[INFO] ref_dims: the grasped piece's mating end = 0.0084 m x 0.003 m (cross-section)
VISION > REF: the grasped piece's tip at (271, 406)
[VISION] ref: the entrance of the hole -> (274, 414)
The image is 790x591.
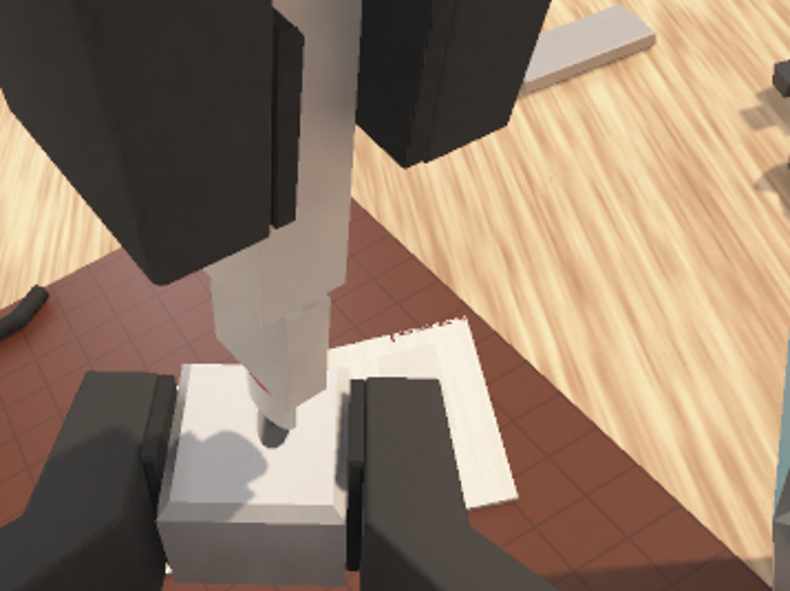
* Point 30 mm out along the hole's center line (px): (254, 203)
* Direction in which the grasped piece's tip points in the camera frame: [-0.06, 0.54, 0.84]
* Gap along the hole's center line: 5.5 mm
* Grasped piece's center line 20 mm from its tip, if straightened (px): (258, 266)
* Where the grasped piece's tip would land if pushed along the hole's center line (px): (274, 436)
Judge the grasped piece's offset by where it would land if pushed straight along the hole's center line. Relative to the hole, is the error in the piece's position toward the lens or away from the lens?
Toward the lens
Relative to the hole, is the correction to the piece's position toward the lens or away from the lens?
Away from the lens
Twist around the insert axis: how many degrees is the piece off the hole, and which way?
41°, counterclockwise
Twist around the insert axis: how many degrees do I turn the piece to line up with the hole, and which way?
41°, clockwise
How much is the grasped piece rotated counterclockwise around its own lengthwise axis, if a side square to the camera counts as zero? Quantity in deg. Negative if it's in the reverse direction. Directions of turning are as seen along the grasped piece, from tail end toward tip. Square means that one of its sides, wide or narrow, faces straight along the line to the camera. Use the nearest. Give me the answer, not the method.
+36
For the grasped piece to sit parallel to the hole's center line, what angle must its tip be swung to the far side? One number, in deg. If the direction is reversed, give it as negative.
-3
